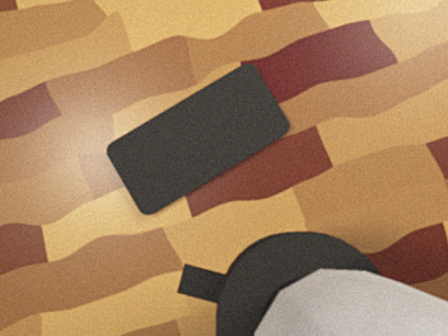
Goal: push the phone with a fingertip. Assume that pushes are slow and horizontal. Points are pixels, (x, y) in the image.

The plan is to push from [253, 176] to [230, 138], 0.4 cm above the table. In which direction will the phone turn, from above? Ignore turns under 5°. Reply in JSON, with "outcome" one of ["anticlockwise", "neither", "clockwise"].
{"outcome": "anticlockwise"}
